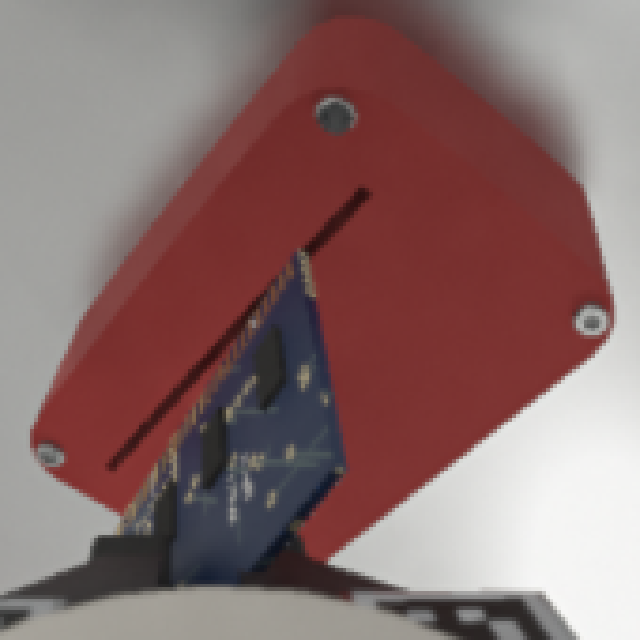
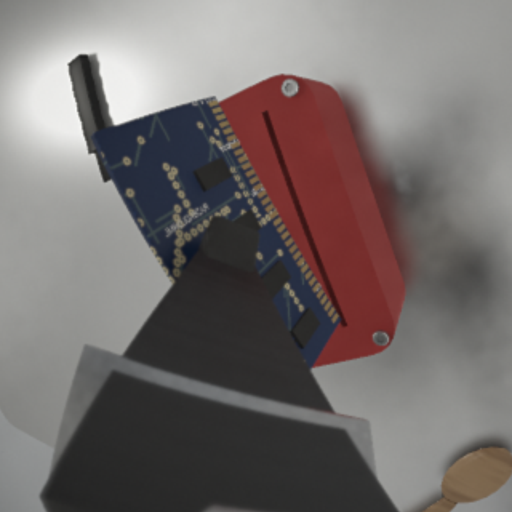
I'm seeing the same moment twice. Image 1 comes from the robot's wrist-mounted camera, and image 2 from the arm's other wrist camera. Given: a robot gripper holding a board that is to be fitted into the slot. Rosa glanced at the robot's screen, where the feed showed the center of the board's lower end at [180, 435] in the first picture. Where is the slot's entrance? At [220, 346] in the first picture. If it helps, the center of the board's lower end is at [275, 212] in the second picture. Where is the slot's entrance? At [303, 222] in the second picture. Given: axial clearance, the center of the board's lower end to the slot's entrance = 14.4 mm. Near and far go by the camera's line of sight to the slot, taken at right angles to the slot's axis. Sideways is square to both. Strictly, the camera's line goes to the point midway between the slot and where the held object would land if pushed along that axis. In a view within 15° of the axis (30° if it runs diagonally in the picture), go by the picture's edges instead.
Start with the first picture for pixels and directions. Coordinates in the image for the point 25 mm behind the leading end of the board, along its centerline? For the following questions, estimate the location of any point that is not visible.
[182, 569]

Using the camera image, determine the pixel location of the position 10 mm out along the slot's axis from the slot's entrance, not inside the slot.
[209, 388]

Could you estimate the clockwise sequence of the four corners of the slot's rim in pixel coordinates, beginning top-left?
[356, 190], [368, 199], [116, 469], [106, 463]

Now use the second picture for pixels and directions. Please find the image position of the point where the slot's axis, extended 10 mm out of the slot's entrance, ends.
[291, 231]

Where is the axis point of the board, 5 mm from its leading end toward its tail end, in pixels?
[265, 220]

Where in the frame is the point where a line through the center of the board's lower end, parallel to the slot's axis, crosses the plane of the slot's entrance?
[295, 201]

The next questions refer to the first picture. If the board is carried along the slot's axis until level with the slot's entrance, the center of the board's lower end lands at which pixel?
[198, 373]

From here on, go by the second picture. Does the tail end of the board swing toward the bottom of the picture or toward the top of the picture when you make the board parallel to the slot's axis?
Up

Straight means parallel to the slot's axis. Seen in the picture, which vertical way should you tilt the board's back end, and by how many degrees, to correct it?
Up, 5°

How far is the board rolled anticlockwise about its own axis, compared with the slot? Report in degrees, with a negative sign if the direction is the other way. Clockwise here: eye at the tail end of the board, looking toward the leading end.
7

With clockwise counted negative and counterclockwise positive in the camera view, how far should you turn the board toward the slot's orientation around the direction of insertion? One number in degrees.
-7°

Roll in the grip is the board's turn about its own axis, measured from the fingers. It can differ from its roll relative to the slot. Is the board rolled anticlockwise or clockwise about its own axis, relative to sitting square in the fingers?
Clockwise

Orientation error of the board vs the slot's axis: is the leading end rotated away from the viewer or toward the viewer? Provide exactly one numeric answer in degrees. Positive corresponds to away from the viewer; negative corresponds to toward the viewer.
-11
